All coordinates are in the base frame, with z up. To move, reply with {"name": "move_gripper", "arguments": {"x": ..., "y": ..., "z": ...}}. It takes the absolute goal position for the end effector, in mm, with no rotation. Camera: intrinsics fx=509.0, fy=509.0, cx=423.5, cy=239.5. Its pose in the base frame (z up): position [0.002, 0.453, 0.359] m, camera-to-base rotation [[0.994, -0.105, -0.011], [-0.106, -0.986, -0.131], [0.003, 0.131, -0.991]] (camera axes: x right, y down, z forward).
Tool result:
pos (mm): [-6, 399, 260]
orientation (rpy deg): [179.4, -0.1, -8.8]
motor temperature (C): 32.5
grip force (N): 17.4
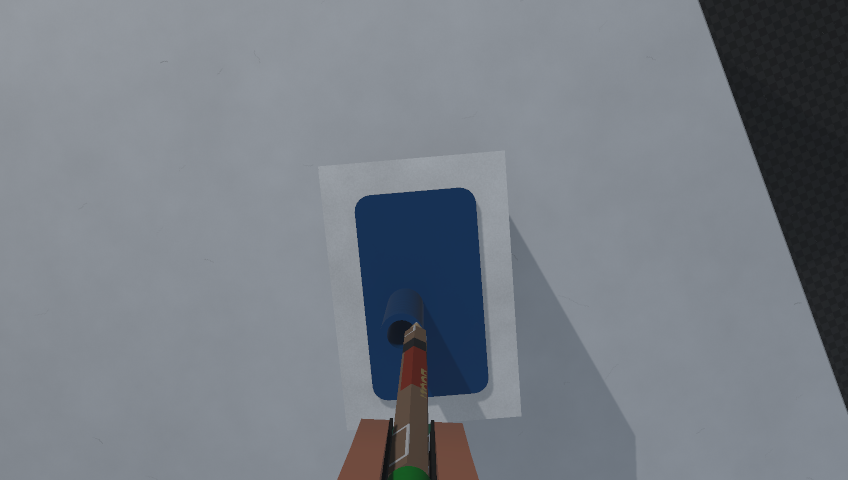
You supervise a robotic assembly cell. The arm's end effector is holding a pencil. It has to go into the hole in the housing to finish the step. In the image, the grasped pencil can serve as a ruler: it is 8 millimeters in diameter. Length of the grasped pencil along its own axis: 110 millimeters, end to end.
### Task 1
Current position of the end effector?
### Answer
[-6, 399, 260]
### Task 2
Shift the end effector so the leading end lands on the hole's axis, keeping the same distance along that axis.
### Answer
{"name": "move_gripper", "arguments": {"x": -13, "y": 392, "z": 260}}
